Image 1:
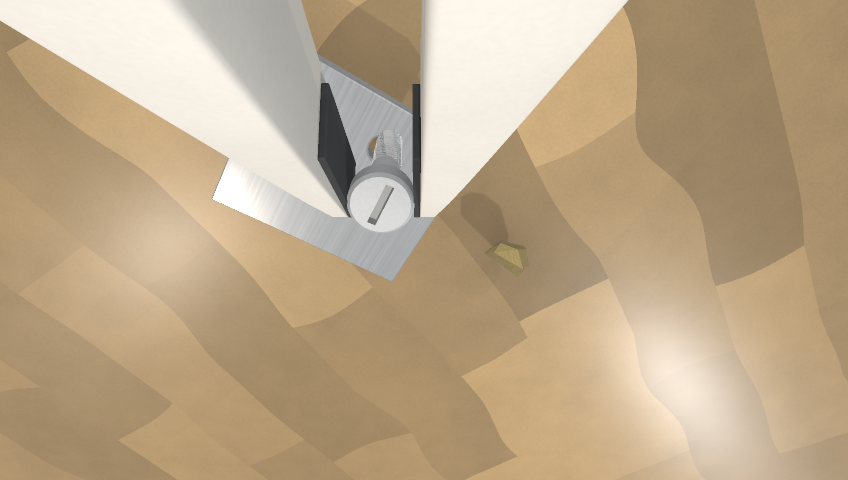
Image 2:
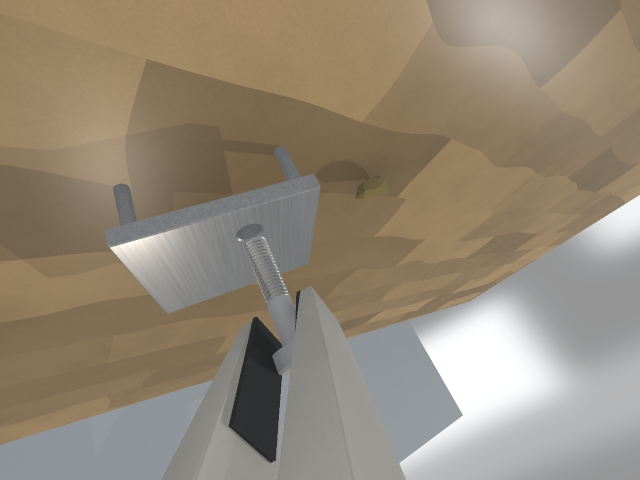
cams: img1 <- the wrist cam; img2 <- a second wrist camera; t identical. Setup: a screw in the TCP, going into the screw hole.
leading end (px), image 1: (389,141)
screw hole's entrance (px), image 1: (382,150)
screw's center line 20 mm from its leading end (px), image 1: (386,166)
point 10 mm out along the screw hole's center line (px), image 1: (380,162)
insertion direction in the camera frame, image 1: [-0.03, -0.50, 0.86]
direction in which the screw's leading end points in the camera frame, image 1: [-0.03, -0.50, 0.86]
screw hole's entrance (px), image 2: (249,232)
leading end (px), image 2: (255,242)
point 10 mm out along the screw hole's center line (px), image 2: (258,254)
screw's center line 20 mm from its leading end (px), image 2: (275,293)
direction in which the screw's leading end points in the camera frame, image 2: [-0.41, -0.81, 0.43]
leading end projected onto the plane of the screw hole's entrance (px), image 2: (247,223)
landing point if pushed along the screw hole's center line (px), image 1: (391,133)
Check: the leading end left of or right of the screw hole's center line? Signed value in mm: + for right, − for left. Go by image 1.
2
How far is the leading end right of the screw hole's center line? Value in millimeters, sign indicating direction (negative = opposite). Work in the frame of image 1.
2
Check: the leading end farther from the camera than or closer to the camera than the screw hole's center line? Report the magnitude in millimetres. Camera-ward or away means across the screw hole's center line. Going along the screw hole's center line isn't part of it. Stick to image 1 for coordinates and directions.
6 mm closer
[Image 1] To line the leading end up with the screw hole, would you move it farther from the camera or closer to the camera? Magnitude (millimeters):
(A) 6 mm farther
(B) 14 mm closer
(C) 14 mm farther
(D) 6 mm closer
A
